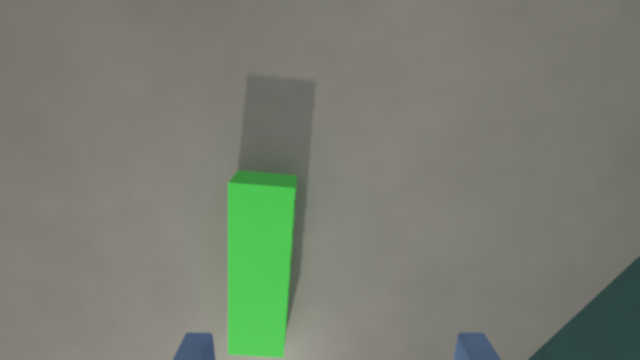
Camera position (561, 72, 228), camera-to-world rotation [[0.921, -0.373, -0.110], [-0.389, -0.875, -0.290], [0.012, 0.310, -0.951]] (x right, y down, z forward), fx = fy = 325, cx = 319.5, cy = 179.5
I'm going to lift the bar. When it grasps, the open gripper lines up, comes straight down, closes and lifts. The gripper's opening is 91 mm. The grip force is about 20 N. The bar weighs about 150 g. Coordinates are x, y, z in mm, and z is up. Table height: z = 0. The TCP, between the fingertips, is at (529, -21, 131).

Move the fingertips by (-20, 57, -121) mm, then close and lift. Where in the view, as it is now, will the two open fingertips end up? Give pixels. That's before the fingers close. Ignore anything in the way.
(201, 154) and (334, 155)

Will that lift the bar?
No.

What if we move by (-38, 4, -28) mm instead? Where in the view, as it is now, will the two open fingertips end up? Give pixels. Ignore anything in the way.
(155, 317) and (349, 317)

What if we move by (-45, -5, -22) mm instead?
(146, 348) and (344, 348)

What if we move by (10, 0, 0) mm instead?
(239, 337) and (481, 337)
